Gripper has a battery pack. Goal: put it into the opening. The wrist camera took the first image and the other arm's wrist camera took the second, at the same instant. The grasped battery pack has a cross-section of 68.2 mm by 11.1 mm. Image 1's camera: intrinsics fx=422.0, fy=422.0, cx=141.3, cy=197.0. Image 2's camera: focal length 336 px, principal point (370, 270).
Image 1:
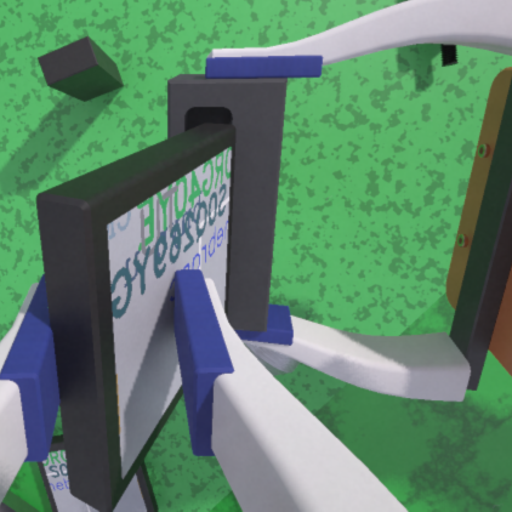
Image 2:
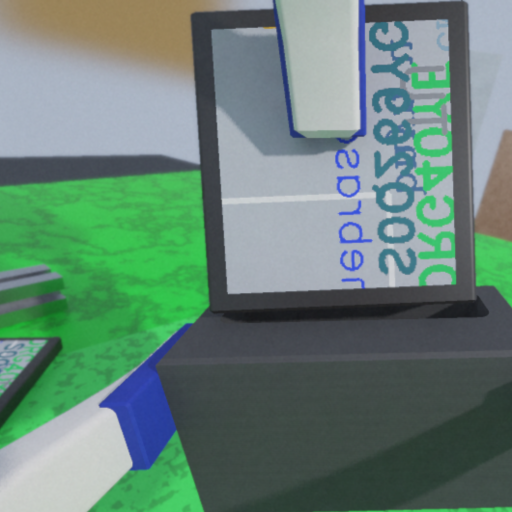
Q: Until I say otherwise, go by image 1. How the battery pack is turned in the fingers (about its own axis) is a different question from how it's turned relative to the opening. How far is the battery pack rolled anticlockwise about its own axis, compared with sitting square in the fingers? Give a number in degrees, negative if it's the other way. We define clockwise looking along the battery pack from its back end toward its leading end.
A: 0
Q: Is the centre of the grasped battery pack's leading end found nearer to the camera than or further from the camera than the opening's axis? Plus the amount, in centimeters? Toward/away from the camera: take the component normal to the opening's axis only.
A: further, 0.28 cm
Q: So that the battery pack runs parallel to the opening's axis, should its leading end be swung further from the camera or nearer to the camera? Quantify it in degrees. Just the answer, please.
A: further, 1 deg
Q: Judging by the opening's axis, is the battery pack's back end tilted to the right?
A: no
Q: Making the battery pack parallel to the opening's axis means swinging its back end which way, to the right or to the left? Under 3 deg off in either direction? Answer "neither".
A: right
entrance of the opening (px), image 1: (205, 217)
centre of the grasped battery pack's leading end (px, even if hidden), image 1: (215, 228)
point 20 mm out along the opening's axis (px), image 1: (204, 242)
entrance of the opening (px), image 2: (355, 306)
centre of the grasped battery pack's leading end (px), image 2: (344, 305)
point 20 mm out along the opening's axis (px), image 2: (352, 238)
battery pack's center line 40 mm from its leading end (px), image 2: (337, 154)
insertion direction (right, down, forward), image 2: [0.02, 0.92, 0.39]
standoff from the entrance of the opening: 0.24 cm
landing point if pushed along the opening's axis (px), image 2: (344, 313)
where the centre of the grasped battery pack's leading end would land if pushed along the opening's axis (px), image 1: (215, 225)
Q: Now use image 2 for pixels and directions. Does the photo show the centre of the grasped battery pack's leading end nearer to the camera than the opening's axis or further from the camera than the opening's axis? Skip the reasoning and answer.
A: nearer
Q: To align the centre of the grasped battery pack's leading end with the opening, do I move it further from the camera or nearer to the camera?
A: further
